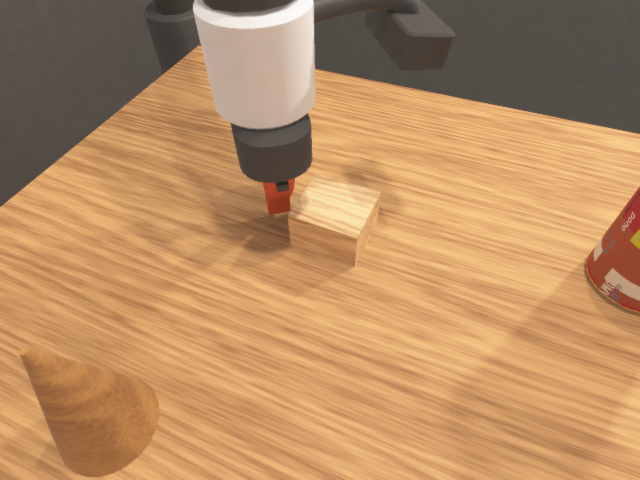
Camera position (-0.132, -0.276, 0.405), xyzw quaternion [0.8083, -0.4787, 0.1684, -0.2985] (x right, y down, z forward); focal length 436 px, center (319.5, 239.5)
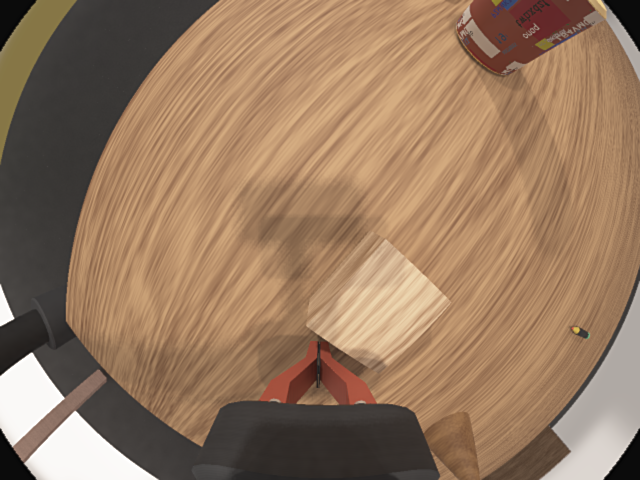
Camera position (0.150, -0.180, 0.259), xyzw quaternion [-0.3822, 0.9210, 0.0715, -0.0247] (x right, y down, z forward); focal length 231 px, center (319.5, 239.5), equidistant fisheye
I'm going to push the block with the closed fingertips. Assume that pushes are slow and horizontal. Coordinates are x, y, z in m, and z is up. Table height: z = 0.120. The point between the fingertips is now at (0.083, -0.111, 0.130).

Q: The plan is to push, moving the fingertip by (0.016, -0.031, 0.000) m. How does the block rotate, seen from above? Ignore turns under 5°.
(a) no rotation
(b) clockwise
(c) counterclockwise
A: b

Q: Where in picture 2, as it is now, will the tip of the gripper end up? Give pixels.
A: (335, 309)

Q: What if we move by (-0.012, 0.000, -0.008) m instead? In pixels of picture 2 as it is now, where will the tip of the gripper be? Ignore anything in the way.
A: (330, 355)

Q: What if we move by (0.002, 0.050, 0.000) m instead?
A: (270, 384)
